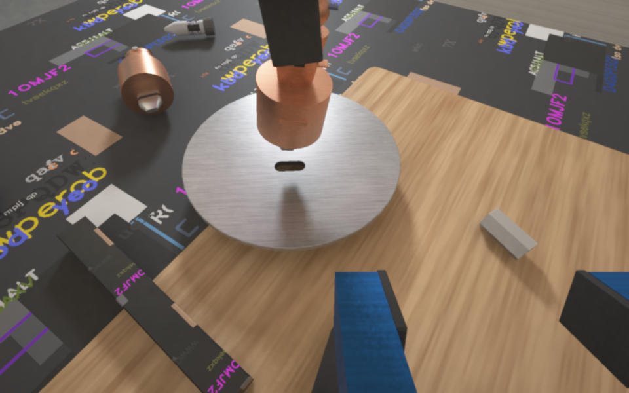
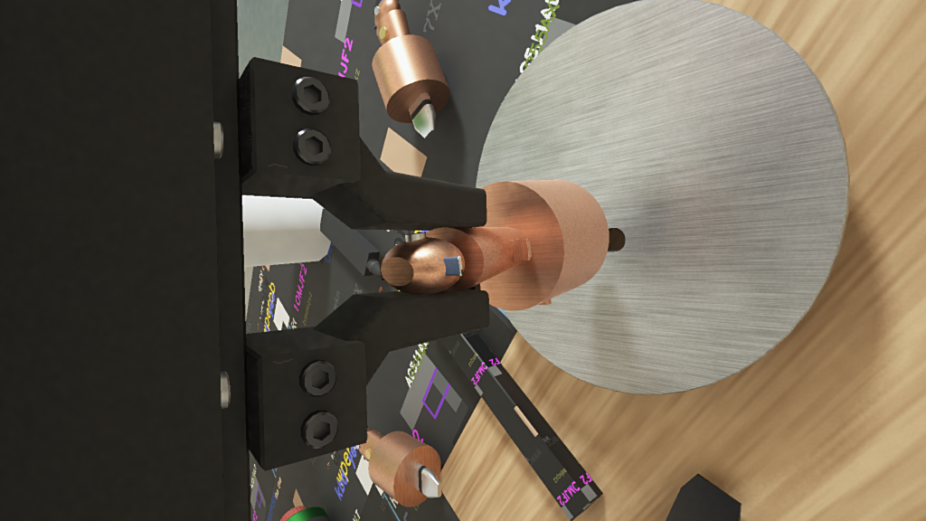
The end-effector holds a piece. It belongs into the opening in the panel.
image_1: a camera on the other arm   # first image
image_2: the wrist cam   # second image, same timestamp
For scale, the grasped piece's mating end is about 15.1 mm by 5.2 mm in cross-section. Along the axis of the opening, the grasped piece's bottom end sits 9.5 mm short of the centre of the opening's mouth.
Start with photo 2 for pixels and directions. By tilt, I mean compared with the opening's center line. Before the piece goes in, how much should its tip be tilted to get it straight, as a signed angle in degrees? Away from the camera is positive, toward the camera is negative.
-8°

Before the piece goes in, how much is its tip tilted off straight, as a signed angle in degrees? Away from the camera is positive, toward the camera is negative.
+8°

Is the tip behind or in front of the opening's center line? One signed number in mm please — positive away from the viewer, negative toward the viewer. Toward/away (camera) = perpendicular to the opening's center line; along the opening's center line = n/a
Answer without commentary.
1.0

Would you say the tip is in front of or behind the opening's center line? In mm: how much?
behind, 1.0 mm

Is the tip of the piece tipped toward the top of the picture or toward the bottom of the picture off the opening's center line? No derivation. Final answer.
up

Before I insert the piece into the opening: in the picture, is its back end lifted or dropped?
Dropped
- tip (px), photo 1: (287, 149)
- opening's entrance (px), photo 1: (289, 166)
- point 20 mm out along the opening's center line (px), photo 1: (287, 140)
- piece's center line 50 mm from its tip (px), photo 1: (295, 71)
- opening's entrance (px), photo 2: (601, 240)
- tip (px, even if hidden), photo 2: (582, 229)
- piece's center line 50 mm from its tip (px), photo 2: (495, 249)
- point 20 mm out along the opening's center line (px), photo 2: (567, 243)
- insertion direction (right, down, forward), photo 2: [0.74, -0.08, 0.67]
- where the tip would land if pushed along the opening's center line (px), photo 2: (598, 228)
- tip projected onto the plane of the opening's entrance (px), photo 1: (288, 160)

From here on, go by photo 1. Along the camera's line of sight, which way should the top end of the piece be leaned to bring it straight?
Away from the camera

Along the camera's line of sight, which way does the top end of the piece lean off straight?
Toward the camera
